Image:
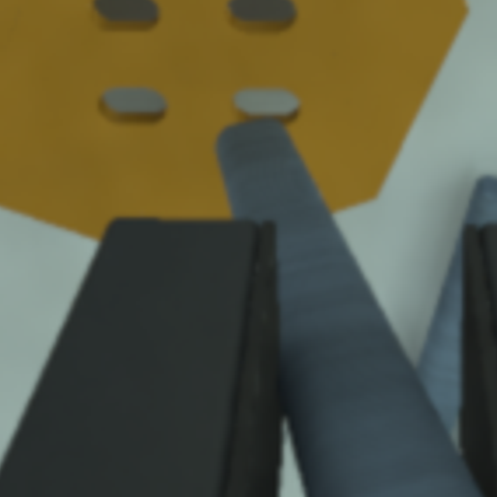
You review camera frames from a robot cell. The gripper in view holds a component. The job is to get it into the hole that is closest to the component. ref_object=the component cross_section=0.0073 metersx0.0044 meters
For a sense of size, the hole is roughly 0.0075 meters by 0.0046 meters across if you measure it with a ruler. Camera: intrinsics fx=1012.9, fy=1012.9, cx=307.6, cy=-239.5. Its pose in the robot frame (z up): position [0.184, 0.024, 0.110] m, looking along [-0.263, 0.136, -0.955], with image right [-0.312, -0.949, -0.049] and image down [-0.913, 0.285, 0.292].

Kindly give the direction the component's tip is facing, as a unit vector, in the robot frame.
[-0.29, 0.32, -0.90]
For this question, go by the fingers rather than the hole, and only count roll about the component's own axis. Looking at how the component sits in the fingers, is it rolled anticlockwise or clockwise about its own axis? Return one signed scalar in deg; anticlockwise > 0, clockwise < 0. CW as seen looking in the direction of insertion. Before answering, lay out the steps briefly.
Across its tip, its midline runs from (220, 148) to (282, 135)
Square in the fingers, that would run from (219, 143) to (283, 140)
So it's rolled about 8° anticlockwise
=> 8
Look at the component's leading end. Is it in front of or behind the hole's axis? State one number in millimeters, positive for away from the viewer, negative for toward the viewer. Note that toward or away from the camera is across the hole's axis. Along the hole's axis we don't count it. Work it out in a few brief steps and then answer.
Tip at (251, 141), hole at (265, 107)
Gap along the axis ≈ 7.6 mm
Pushed straight in, it lands at (258, 94)
Its miss has a component of 11.5 px toward the viewer
Scale that way ≈ 8.07 px/mm
Offset = 11.5 / 8.07 = 1.4 mm
=> -1.4
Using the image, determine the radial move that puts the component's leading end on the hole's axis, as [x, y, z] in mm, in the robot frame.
[-1.6, -0.1, 0.0]
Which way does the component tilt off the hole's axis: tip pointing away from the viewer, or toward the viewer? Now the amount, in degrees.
24° away
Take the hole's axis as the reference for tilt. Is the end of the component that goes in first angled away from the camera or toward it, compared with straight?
away
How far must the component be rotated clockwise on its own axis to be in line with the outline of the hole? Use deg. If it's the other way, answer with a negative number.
6
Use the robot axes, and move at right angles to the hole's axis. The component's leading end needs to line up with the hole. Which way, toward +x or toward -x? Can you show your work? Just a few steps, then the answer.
Move to the right ≈ 0.8 mm, along [-0.44, -0.90, 0.00]
Move away from the viewer ≈ 1.4 mm, along [-0.90, 0.44, 0.00]
x: 0.8 × -0.44 + 1.4 × -0.9 = -1.6 mm
=> -x
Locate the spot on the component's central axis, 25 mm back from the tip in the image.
(288, 236)
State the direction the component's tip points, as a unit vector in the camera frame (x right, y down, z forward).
[-0.16, 0.09, 0.98]
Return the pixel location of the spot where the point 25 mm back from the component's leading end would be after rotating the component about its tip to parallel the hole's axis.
(217, 359)
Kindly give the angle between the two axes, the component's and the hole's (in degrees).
25
